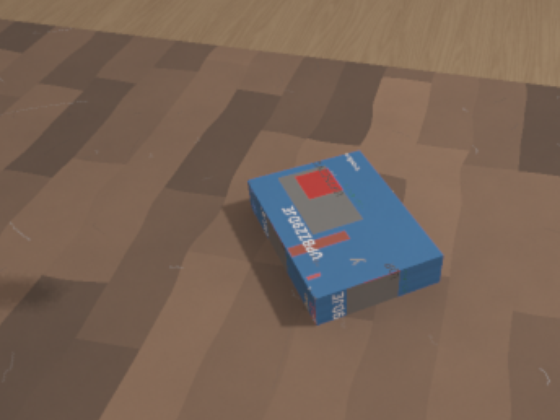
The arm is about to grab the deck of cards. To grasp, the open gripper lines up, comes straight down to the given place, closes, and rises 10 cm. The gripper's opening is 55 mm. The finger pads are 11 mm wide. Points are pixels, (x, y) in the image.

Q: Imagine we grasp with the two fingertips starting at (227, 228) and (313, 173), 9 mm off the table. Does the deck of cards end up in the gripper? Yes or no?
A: No
